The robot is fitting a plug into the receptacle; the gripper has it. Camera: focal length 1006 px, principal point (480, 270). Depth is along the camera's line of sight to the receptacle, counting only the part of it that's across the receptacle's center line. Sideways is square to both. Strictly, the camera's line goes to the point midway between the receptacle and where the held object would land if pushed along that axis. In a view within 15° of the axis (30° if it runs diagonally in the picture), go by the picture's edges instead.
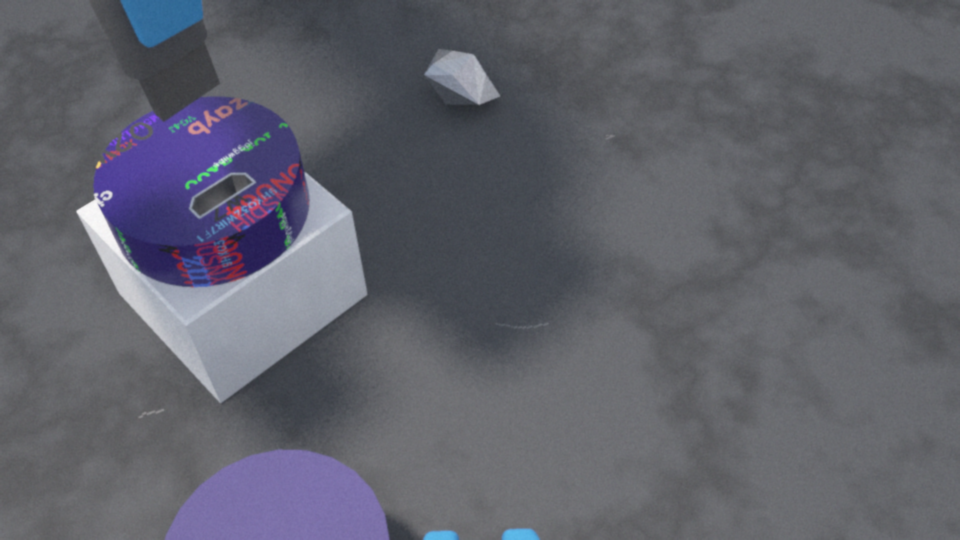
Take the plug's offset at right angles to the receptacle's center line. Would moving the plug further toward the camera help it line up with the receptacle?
No
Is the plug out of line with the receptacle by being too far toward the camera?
Yes
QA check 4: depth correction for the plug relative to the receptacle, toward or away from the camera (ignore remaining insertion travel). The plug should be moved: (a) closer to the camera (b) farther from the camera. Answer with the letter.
b
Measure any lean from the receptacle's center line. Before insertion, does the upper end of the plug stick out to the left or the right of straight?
left
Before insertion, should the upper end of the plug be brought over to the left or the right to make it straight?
right
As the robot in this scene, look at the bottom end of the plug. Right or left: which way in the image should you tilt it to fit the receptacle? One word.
left
